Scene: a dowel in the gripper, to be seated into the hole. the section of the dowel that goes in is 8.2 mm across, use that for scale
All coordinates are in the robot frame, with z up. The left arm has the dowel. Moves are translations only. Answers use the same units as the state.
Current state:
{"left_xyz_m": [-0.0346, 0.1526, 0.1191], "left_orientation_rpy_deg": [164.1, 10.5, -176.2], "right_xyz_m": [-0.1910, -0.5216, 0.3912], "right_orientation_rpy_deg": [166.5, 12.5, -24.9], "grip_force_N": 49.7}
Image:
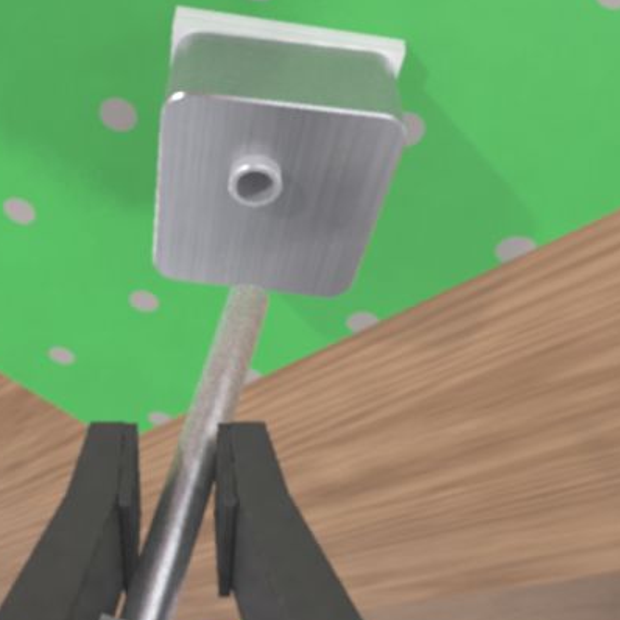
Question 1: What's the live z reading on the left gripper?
0.1191 m
